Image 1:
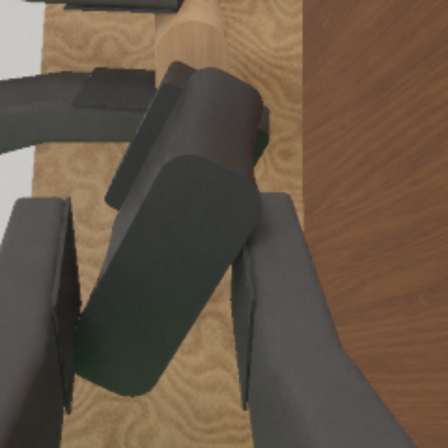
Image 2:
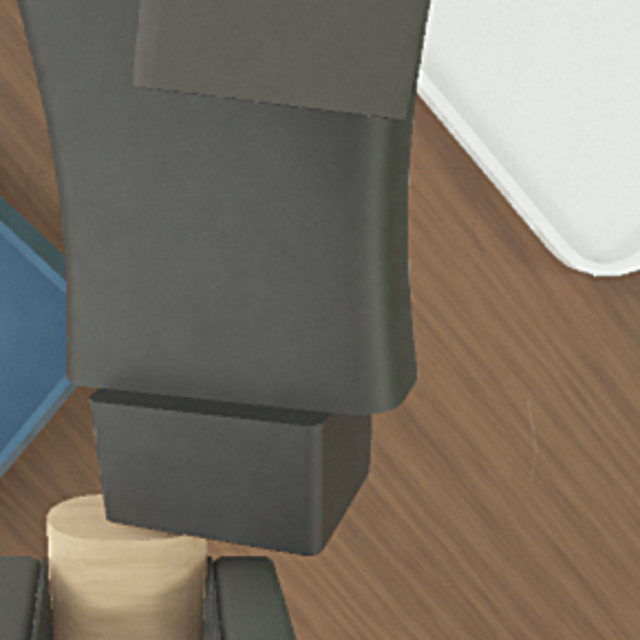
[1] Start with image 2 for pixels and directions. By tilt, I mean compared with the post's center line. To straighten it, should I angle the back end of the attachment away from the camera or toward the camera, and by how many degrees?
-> Away from the camera, 7 degrees
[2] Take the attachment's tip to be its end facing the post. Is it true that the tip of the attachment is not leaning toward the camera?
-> Yes
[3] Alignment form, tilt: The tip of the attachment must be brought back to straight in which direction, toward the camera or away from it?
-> The tip must be brought back 7° toward the camera.
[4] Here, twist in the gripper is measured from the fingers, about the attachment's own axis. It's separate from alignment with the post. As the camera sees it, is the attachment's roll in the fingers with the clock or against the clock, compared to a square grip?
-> with the clock
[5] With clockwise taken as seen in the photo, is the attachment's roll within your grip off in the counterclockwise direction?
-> No
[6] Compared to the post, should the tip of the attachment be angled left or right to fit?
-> Left.
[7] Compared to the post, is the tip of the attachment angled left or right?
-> Right.
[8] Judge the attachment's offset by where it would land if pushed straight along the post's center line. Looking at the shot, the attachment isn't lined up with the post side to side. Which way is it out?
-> Right
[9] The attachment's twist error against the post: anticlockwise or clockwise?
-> The twist error is clockwise.
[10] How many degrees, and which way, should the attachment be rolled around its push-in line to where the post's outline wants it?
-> 27° counterclockwise.
